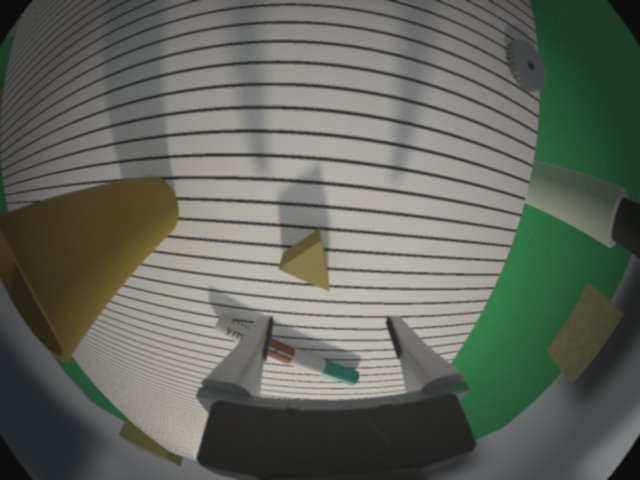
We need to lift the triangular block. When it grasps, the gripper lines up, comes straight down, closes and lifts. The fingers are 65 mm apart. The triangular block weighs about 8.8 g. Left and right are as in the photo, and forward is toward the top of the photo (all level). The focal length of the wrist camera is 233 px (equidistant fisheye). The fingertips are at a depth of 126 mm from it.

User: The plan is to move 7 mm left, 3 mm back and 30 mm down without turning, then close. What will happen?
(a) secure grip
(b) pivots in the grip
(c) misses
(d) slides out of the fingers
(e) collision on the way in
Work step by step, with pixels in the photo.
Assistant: Open fingertips: (270, 292) and (365, 293)
Their height above the table: 9 mm
Way in: clear.
Between the pads: nothing. They close 7 mm to the side of it.
Answer: c

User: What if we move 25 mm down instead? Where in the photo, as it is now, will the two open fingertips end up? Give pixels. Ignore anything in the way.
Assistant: (279, 293) and (377, 294)
